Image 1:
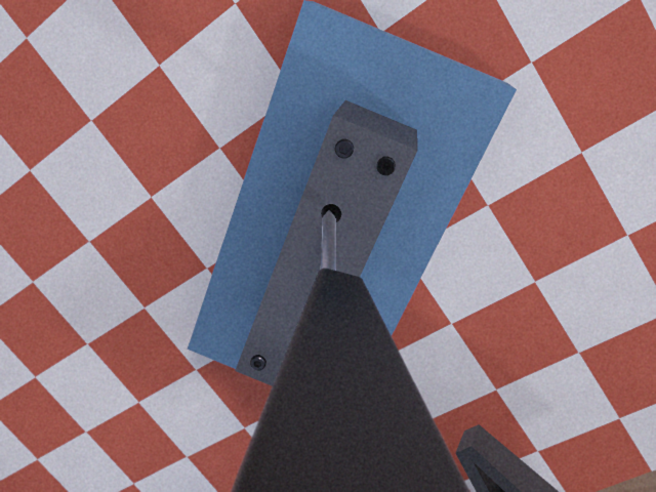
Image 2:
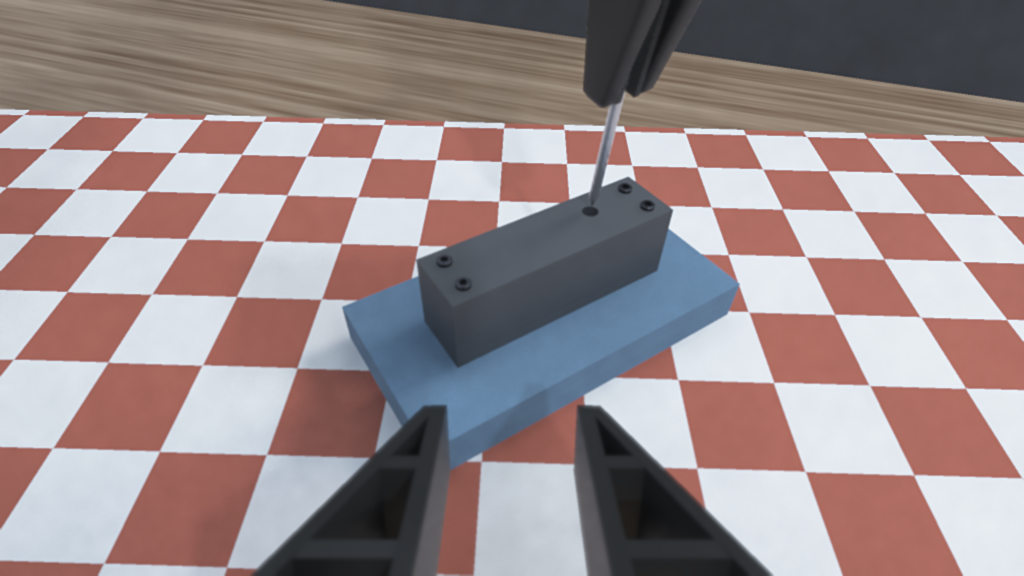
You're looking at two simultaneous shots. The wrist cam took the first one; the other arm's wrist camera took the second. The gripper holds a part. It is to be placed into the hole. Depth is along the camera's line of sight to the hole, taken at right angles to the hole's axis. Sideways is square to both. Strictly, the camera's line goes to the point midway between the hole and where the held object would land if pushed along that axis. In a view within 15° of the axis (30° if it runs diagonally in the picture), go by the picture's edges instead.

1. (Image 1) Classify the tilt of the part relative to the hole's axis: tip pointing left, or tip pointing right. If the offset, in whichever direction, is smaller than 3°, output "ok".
Left
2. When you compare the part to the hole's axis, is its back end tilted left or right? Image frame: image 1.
Right
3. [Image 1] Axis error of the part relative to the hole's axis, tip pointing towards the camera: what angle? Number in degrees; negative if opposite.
3
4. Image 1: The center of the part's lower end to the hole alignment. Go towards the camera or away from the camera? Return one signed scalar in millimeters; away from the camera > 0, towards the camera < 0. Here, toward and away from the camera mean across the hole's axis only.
0.9
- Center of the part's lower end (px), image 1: (329, 210)
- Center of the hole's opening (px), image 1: (331, 213)
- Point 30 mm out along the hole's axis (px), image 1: (308, 268)
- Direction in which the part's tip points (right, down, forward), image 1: [0.01, -0.48, 0.88]
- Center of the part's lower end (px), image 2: (591, 205)
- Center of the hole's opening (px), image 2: (590, 211)
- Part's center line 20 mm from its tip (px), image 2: (605, 149)
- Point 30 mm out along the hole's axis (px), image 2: (604, 111)
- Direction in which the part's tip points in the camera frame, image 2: [-0.05, 0.57, 0.82]
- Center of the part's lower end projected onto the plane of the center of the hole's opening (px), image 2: (591, 209)
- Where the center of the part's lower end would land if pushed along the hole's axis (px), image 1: (329, 209)
